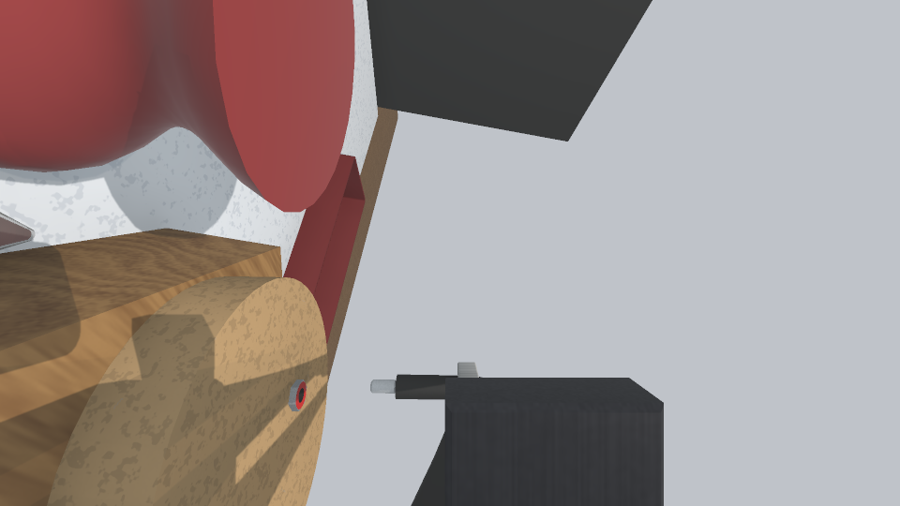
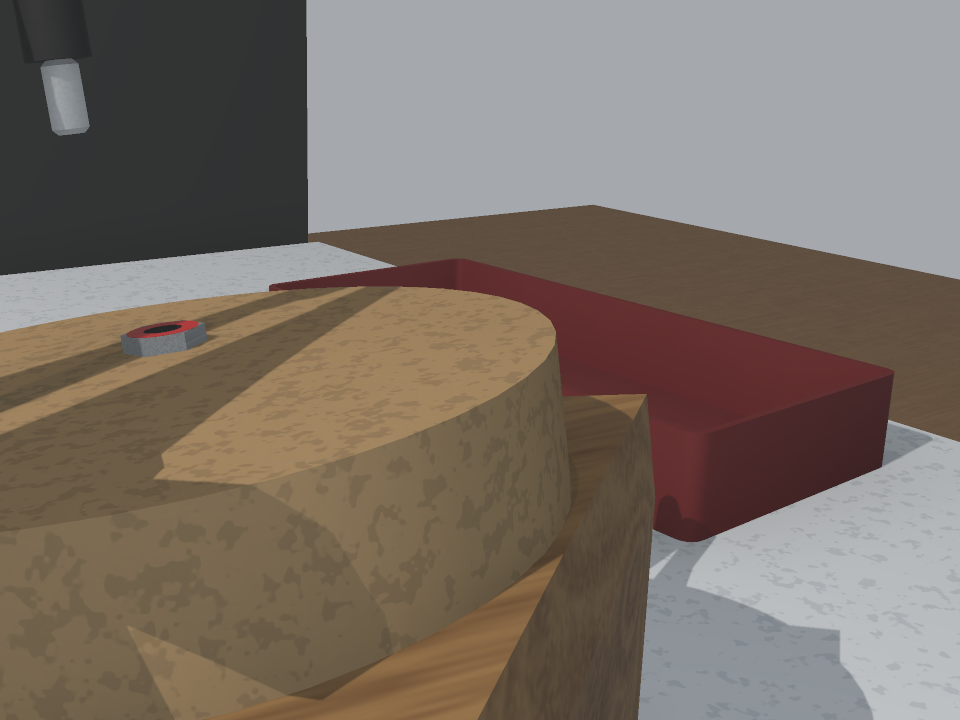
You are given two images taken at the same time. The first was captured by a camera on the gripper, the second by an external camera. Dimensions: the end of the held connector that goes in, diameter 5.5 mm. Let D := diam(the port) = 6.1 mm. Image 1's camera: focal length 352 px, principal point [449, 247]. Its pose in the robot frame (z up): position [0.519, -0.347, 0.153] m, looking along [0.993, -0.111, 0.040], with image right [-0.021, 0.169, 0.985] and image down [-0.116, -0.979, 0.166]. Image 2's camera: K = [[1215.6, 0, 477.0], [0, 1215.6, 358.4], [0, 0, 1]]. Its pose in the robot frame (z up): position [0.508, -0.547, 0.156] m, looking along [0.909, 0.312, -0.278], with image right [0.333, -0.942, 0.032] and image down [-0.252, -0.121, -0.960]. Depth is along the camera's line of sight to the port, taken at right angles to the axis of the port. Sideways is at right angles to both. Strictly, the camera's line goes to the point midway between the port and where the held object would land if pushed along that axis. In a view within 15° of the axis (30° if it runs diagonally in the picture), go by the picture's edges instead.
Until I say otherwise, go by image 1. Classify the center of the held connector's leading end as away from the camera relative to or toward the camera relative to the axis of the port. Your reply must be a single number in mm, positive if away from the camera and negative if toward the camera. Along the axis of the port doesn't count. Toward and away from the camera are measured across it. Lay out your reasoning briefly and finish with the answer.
Image 1: tip at [371, 386], port at [301, 395]
Image 2: tip at [72, 133], port at [162, 329]
Let g be the gap along the axis, d the offset away from image 1's camera, and s the offset downward in image 1
s ≈ -4.0 mm
In image 1 it looks 27.5 mm out along the axis: 0.94 g + 0.34 d = 27.5
In image 2 it looks -8.1 mm across the axis (right is positive): 0.9 d + 0.43 s = -8.1
Solving: g = 31.8 mm, d = -7.1 mm
=> -7.1
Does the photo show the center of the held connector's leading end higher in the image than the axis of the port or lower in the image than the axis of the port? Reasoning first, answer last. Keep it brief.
Tip at [371, 386], port at [301, 395]
Gap along the axis ≈ 31.8 mm
Pushed straight in, it lands at [296, 385]
Its miss has a component of 10.1 px up in the image
Scale that way ≈ 2.5 px/mm
Offset = 10.1 / 2.5 = 4.0 mm
=> Higher
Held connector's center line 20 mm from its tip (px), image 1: [417, 386]
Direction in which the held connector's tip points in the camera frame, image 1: [-1.00, -0.02, -0.02]
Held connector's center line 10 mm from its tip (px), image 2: [59, 66]
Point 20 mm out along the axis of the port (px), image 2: [140, 204]
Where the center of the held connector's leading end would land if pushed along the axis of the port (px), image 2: [110, 337]
